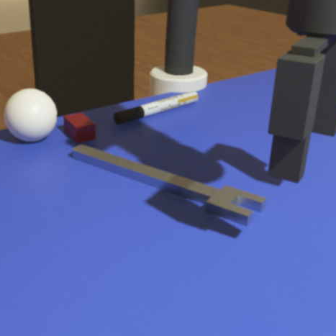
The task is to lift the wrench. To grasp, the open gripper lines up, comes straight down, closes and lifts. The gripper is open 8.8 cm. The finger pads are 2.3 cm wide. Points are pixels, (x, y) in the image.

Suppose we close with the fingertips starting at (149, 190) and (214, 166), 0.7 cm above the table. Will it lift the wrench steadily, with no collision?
Yes.
